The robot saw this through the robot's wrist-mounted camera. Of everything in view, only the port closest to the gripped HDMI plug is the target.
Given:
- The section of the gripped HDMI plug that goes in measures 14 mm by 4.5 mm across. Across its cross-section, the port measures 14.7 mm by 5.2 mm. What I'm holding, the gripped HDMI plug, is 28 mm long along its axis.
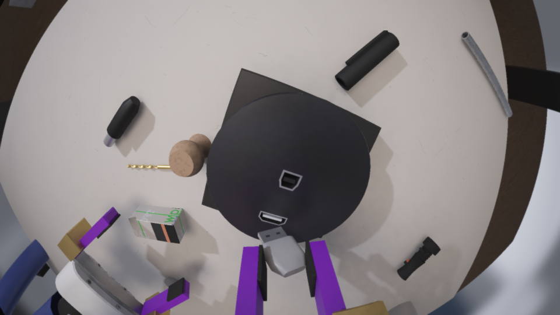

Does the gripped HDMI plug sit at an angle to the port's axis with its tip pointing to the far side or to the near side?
Near side
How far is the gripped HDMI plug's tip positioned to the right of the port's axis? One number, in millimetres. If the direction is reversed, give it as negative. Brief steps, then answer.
Tip at (269, 231), port at (272, 218)
Gap along the axis ≈ 5.9 mm
Pushed straight in, it lands at (269, 225)
Its miss has a component of 3.3 px left
Scale that way ≈ 1.75 px/mm
Offset = 3.3 / 1.75 = 1.9 mm
Answer: -1.9
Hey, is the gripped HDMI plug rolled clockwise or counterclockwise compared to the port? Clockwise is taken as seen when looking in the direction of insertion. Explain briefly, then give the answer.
Across its tip, its midline runs from (257, 234) to (280, 228)
Matched to the port, that would run from (258, 232) to (279, 230)
So it's rolled about 14° counterclockwise
Answer: Counterclockwise
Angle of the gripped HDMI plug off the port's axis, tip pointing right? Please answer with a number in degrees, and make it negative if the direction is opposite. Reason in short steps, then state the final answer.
Tip at (269, 231)
20 mm back along its center line: (286, 259)
If it were straight, that would be at (269, 258)
The difference has a component of 17.6 px right
At about 2.07 px/mm, that's 17.6 / 2.07 = 8.5 mm
Its tail end leans asin(8.5 / 20) = 25° that way, so its tip points left
Answer: -25
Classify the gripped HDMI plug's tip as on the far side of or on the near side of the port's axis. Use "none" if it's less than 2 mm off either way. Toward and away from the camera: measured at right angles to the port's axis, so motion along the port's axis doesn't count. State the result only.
Far side
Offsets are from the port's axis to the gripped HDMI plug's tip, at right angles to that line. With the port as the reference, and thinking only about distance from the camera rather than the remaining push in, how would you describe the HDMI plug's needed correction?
Closer to the camera
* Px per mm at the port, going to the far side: 1.4
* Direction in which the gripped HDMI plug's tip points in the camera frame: [-0.48, -0.45, 0.75]
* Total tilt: 27 degrees
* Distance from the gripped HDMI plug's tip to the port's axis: 5.1 mm
